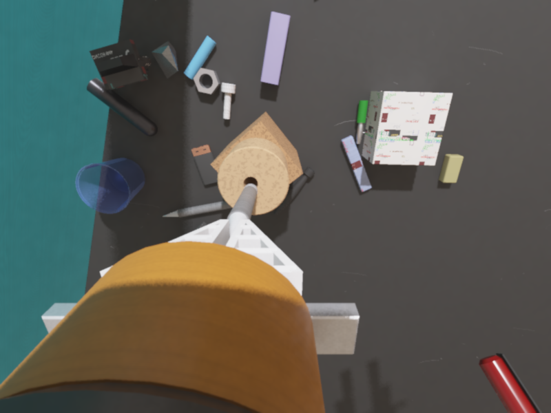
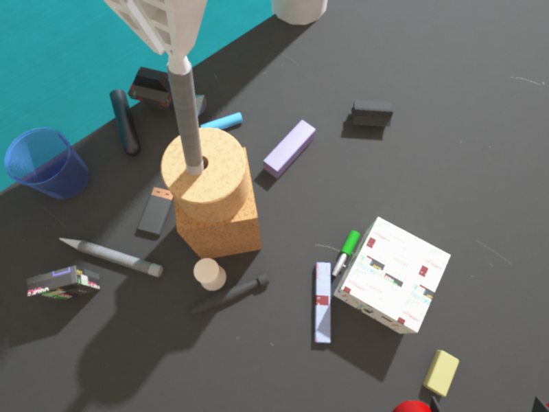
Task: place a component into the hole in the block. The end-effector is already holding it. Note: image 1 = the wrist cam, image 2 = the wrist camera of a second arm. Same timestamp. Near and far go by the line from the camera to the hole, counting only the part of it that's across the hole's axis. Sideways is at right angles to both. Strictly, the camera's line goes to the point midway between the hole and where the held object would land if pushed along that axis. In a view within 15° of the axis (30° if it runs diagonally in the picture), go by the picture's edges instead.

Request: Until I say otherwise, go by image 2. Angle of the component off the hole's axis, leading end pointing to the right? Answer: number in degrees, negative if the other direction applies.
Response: -8.3

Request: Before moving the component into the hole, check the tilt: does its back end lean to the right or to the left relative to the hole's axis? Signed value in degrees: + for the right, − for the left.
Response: 8.3

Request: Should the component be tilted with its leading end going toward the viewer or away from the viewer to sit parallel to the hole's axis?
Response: away

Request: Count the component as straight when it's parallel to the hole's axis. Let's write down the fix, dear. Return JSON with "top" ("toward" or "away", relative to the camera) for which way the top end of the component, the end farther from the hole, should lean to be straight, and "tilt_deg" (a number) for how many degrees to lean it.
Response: {"top": "toward", "tilt_deg": 4.3}

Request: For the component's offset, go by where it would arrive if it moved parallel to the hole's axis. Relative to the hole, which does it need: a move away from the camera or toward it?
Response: away

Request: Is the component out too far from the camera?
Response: No
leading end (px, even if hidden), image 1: [250, 190]
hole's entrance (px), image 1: [250, 183]
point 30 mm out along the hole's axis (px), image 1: [246, 196]
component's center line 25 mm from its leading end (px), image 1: [248, 196]
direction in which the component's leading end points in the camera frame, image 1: [-0.03, -0.25, 0.97]
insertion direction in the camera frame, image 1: [0.00, -0.40, 0.92]
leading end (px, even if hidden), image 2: [195, 169]
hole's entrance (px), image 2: [200, 163]
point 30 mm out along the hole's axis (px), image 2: [191, 142]
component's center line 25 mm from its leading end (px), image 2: [191, 147]
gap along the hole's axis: 0.9 mm
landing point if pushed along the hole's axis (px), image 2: [195, 169]
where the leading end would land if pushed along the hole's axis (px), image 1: [250, 190]

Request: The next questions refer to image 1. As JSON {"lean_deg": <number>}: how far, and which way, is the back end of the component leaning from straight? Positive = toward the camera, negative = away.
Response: {"lean_deg": 9.2}

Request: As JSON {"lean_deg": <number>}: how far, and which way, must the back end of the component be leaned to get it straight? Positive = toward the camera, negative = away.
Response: {"lean_deg": -9.2}
